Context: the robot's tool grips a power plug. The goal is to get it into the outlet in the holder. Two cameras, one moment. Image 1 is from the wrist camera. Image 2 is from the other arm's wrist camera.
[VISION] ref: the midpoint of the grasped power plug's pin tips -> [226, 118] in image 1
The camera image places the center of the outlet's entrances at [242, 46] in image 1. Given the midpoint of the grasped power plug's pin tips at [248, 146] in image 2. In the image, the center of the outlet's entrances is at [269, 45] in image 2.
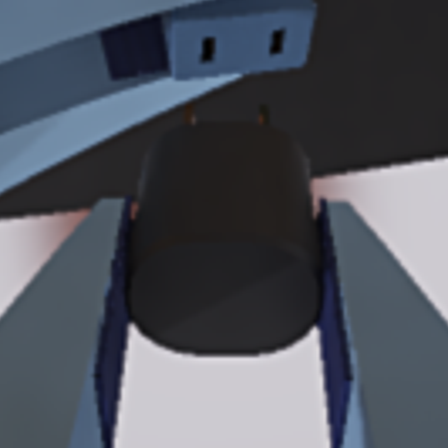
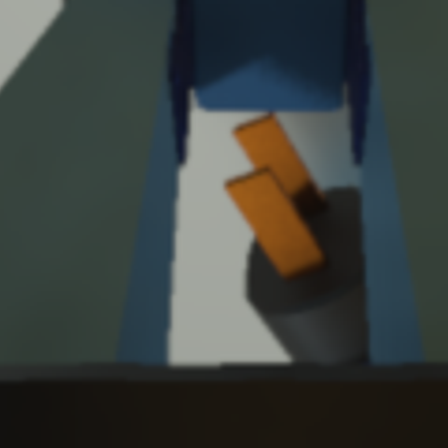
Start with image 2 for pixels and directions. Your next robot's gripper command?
Swing the power plug's rear end 26° left and 13° farther from the camera, pivoting on its tip. Shift the power plug 2.9 mm right and 5.3 mm farther from the camera. Then guide it straight in.

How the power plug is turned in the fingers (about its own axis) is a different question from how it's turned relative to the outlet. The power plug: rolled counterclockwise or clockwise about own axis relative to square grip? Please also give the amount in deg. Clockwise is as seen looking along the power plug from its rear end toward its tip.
0°
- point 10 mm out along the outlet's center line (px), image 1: [254, 90]
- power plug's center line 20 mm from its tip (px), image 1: [225, 183]
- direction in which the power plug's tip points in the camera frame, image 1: [0.01, -0.47, 0.88]
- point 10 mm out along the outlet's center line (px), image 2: [269, 102]
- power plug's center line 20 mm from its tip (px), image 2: [314, 249]
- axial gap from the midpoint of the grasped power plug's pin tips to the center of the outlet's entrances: 13.2 mm
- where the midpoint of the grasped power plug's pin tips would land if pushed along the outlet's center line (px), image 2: [246, 73]
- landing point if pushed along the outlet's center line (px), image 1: [213, 59]

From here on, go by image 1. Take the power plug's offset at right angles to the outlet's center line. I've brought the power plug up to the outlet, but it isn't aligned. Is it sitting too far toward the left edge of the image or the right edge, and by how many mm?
The left edge, 5.8 mm

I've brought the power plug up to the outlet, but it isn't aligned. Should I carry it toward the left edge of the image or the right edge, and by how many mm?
The right edge, 5.8 mm
